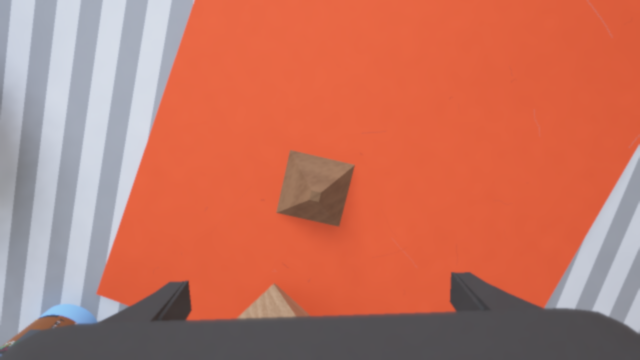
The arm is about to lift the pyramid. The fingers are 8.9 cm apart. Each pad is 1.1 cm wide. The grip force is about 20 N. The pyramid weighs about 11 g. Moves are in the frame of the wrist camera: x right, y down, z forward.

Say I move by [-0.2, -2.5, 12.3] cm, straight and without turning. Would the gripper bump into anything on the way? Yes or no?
No
